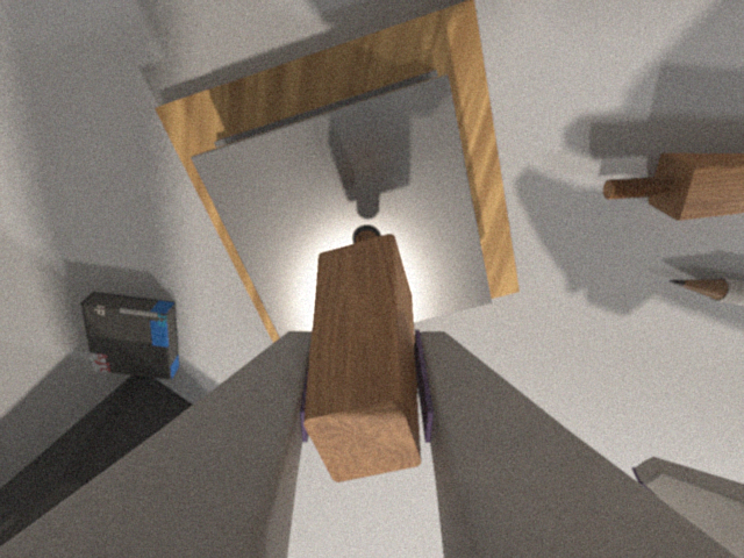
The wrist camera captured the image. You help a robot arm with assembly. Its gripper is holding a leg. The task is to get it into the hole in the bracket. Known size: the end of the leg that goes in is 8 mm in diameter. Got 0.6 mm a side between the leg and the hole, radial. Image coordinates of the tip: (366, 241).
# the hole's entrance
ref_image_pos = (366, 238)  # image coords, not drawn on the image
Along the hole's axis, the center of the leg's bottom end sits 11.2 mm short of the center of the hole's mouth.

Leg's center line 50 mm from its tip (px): (365, 334)
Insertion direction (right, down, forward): [-0.01, -0.48, 0.88]
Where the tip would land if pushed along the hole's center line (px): (366, 228)
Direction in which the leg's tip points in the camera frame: [-0.01, -0.48, 0.88]
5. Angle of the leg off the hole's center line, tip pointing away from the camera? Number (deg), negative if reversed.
0
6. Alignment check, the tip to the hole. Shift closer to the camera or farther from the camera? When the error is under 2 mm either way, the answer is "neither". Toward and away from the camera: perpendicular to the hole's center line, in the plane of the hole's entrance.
Farther
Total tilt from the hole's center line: 0 deg
